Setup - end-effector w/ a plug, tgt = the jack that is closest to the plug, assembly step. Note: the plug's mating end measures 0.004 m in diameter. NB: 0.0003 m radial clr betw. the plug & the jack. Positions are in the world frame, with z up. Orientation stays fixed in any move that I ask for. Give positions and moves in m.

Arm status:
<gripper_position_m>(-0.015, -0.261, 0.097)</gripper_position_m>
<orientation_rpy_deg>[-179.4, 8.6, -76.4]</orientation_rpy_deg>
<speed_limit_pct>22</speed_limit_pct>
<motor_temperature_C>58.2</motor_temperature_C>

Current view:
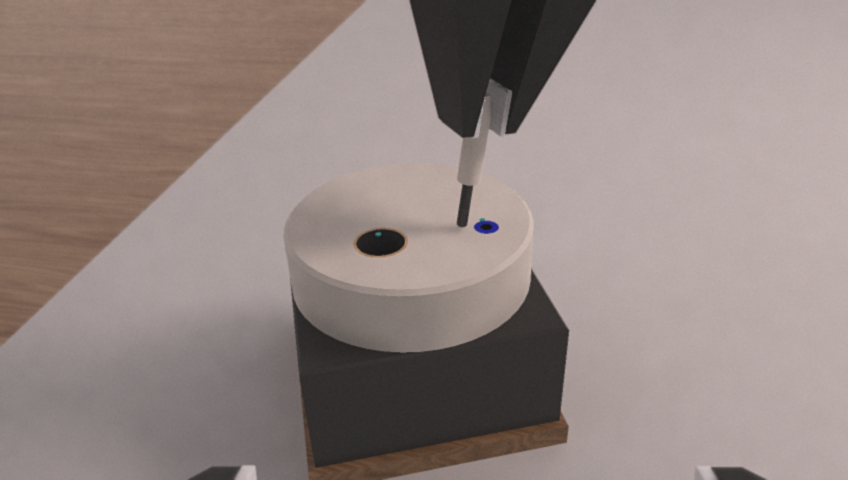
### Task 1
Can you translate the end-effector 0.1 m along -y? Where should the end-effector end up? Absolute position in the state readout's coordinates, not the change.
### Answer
(-0.015, -0.361, 0.097)
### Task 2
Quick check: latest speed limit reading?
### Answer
22%
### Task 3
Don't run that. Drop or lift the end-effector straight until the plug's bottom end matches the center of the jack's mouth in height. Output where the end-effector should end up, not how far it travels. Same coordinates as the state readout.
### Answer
(-0.015, -0.261, 0.096)
